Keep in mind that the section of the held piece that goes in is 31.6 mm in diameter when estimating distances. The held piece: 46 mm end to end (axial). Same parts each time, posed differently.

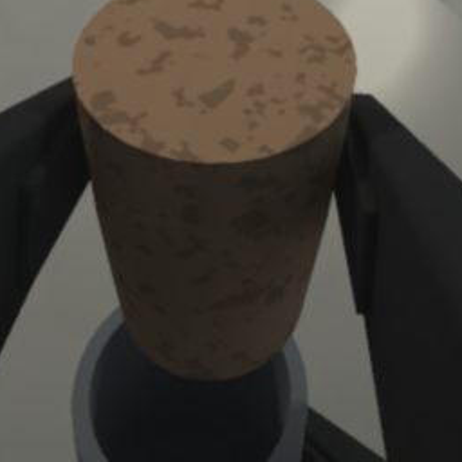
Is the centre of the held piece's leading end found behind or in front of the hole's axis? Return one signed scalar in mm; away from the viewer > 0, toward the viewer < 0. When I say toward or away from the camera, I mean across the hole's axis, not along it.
1.8
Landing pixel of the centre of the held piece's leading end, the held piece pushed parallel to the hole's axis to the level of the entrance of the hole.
(209, 372)

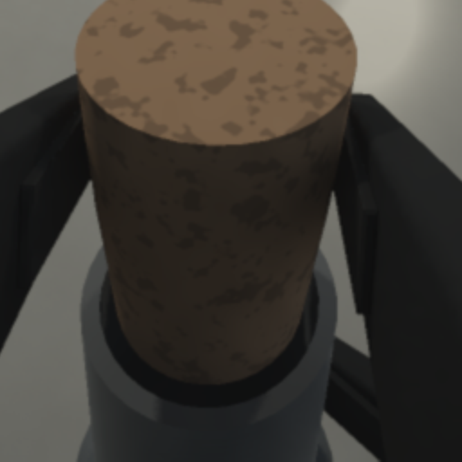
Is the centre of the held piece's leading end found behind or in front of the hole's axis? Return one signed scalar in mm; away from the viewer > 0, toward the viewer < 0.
0.1
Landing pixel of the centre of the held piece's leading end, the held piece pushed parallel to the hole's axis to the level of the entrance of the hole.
(210, 291)
